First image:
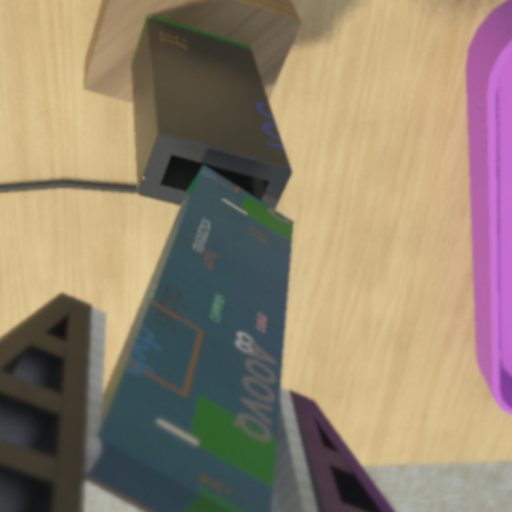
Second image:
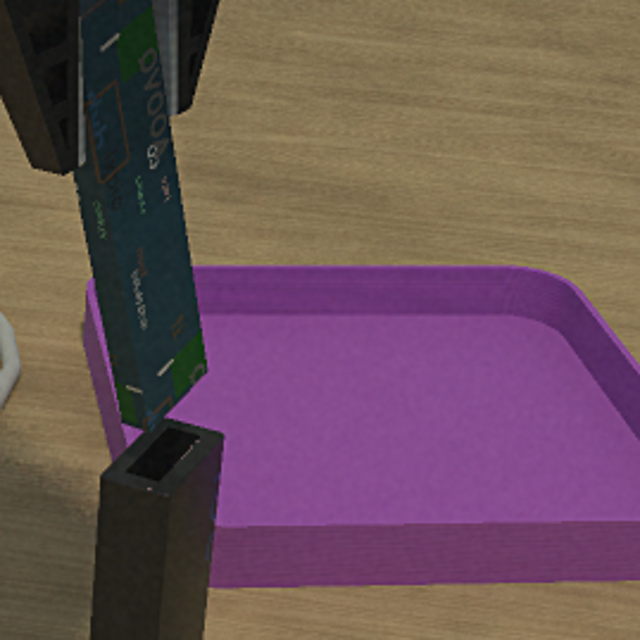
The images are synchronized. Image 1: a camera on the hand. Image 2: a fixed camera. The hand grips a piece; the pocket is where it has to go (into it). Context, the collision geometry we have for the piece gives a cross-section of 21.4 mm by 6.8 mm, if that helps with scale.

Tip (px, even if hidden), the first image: (240, 205)
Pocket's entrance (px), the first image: (215, 182)
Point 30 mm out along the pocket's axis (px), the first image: (231, 266)
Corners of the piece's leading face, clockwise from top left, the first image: (204, 167), (290, 220), (274, 242), (189, 190)
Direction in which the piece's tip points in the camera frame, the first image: [0.12, -0.43, 0.90]
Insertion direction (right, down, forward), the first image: [-0.09, -0.60, 0.80]
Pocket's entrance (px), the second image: (163, 453)
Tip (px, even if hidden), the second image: (165, 399)
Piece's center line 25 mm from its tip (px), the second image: (148, 300)
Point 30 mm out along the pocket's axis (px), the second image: (175, 320)
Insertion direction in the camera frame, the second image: [-0.04, 0.84, 0.55]
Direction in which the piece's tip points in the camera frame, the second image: [0.18, 0.71, 0.68]
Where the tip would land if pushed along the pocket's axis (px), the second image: (161, 444)
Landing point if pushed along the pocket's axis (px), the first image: (234, 179)

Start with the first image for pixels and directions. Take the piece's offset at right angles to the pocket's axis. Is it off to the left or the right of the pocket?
right

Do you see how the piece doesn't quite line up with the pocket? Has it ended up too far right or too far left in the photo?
It's ended up too far right.

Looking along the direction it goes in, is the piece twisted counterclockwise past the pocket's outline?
No.

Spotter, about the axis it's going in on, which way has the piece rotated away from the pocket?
Clockwise

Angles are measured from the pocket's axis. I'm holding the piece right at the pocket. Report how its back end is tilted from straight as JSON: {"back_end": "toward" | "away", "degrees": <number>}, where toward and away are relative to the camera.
{"back_end": "toward", "degrees": 13.5}

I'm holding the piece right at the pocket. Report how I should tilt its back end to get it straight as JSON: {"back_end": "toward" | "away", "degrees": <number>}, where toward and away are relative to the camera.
{"back_end": "away", "degrees": 13.5}

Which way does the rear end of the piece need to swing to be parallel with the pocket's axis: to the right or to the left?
Right
